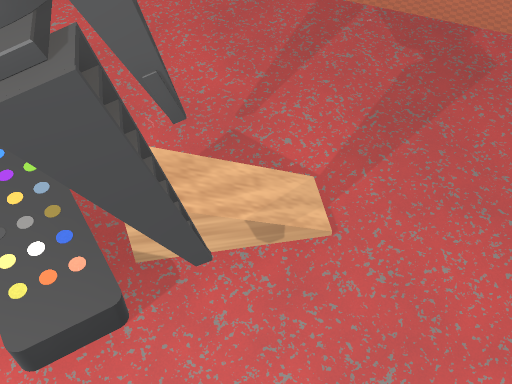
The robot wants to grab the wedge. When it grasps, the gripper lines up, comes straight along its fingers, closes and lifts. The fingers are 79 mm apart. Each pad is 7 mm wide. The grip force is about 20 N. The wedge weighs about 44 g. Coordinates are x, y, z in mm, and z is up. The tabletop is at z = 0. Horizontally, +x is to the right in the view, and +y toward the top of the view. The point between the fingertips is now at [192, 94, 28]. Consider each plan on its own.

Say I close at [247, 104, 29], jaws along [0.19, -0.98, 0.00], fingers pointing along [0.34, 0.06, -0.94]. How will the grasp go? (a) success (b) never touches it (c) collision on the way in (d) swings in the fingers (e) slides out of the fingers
b

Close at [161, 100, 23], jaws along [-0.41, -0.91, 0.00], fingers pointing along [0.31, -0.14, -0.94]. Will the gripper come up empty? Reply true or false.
true

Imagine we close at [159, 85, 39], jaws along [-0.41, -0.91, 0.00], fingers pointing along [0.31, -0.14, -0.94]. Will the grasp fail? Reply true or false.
true

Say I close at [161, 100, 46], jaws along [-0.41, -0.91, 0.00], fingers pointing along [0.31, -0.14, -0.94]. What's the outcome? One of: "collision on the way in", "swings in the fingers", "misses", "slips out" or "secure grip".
misses
